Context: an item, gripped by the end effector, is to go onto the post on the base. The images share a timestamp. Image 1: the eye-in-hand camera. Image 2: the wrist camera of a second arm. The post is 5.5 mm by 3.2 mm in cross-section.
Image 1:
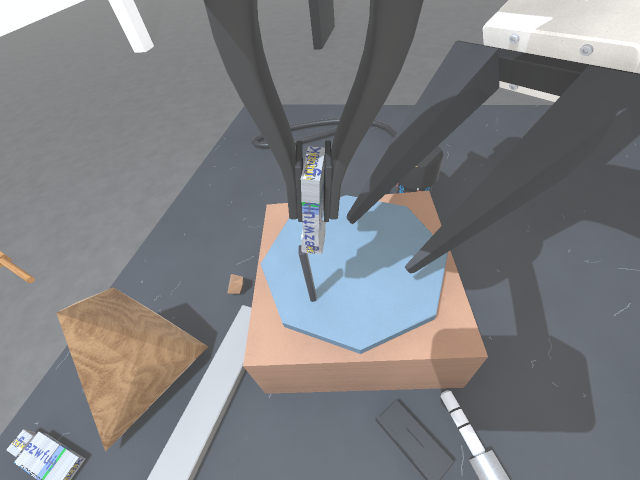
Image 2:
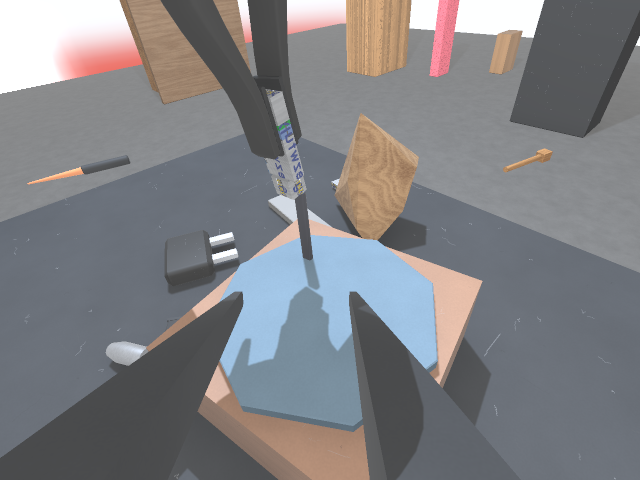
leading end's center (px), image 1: [313, 243]
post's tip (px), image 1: [302, 249]
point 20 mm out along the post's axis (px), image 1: [294, 216]
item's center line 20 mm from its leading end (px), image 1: [313, 211]
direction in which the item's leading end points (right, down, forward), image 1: [0.00, 0.61, 0.80]
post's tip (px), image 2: [299, 191]
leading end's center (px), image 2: [291, 191]
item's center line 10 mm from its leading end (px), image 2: [285, 172]
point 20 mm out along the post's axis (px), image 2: [294, 150]
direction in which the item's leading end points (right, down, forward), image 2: [0.18, 0.72, 0.67]
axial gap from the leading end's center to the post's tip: 3 mm
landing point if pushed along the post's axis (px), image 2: [292, 197]
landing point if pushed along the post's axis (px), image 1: [314, 247]

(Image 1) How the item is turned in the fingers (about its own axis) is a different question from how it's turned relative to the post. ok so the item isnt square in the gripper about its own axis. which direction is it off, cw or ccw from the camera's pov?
cw

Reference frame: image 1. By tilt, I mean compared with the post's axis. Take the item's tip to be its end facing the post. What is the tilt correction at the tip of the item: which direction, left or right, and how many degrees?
Right, 6.0°

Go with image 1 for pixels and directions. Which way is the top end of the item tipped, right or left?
It's tipped right.

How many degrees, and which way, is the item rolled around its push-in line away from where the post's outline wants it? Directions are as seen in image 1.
7.5° clockwise.

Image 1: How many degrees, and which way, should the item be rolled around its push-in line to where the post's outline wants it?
7.5° counterclockwise.

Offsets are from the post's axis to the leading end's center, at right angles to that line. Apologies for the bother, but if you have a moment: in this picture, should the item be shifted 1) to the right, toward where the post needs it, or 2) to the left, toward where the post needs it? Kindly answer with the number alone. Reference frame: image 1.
2

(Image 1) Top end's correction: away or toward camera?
away

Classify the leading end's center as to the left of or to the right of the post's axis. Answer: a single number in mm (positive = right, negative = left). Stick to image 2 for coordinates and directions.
-3

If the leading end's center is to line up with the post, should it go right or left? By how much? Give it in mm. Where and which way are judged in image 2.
right, 3 mm
